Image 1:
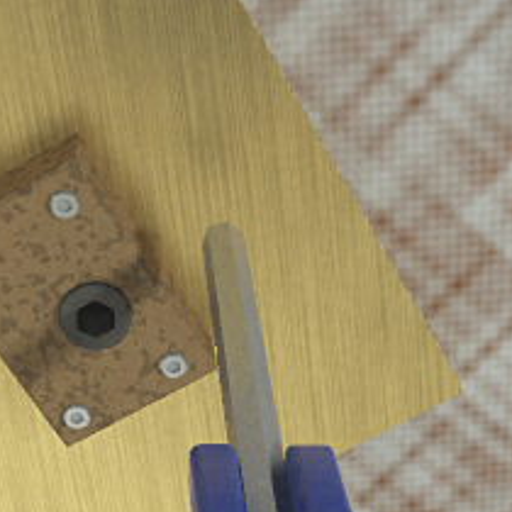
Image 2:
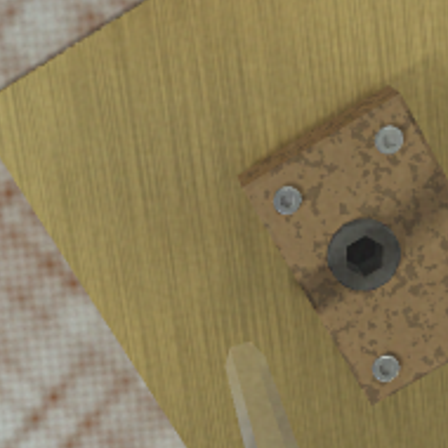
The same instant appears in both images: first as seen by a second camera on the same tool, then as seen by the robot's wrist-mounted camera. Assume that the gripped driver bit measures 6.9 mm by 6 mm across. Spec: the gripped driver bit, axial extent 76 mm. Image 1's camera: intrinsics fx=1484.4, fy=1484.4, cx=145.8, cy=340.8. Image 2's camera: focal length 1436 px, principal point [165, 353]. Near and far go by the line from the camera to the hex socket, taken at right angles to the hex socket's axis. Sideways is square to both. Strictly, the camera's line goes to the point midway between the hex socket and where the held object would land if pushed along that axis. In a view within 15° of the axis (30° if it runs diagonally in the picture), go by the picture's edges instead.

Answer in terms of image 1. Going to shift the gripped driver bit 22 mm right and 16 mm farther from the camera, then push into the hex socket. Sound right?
No. That move goes the wrong way. Swing the gripped driver bit's back end 5° closer to the camera, pivoting on its leading end. Turn it 14° counterclockwise, as seen from its back end. Move the gripped driver bit 22 mm left and 16 mm farther from the camera. Then slide it straight in.
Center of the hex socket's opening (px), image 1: [95, 319]
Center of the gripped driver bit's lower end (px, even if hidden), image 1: [222, 238]
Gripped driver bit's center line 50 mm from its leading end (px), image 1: [251, 424]
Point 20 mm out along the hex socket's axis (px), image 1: [93, 379]
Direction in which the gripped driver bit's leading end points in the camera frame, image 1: [-0.03, -0.54, 0.84]
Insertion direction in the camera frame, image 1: [-0.02, -0.48, 0.88]
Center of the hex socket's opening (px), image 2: [364, 256]
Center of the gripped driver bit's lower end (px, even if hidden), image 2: [244, 360]
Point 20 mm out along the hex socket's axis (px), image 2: [385, 286]
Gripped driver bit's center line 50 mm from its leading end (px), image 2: [269, 443]
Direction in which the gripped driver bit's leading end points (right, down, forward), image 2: [-0.01, -0.22, 0.98]
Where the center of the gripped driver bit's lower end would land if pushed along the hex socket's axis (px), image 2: [242, 352]
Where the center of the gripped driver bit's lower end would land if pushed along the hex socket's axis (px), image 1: [220, 226]
